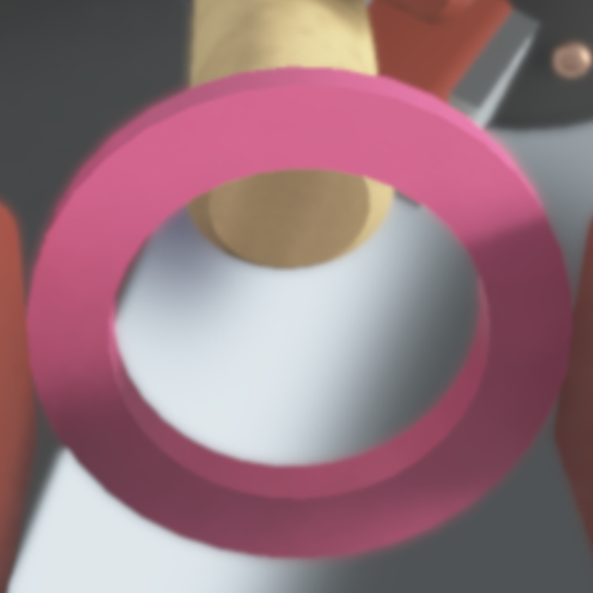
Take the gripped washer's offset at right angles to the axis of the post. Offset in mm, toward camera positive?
-2 mm

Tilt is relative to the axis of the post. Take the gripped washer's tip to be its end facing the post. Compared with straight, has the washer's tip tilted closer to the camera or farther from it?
Farther from the camera.

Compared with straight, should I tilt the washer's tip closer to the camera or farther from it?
Closer to the camera.

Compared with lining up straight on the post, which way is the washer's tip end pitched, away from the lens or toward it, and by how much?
Away from the lens, 13°
